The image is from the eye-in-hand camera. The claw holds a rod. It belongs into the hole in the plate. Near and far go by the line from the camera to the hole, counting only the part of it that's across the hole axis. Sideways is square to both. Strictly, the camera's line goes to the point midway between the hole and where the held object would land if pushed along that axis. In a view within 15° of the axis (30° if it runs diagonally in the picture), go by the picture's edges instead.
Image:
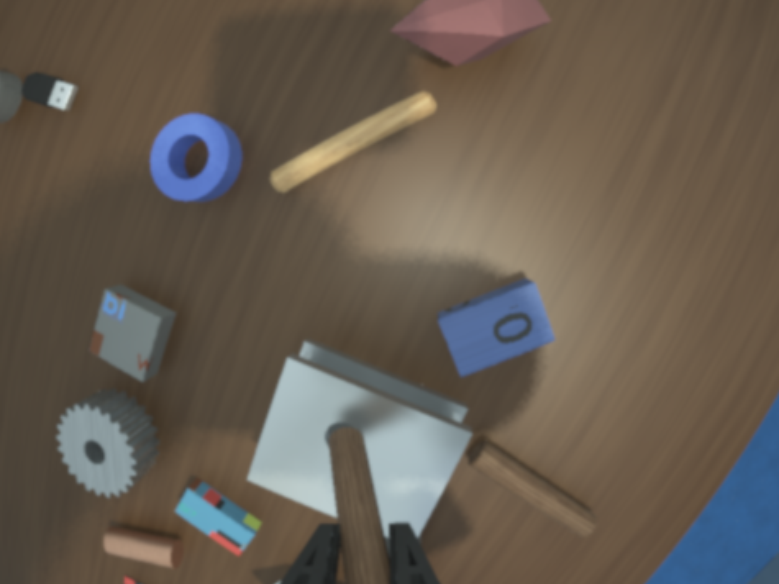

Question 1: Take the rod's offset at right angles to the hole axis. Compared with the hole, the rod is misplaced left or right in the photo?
Right
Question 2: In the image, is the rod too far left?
No
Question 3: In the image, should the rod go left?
Yes
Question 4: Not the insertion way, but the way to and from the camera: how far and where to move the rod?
4.1 mm farther from the camera
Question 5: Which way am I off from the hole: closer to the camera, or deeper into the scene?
Closer to the camera.
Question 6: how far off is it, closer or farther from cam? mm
closer, 4.1 mm
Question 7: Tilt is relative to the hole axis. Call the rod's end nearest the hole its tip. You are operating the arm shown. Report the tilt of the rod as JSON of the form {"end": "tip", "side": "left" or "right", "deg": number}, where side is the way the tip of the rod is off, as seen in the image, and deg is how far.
{"end": "tip", "side": "left", "deg": 18}
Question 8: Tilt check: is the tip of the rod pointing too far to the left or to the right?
left
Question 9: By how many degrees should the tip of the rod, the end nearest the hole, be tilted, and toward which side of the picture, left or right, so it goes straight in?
18° to the right
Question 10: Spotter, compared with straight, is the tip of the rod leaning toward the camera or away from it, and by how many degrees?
Toward the camera, 7°
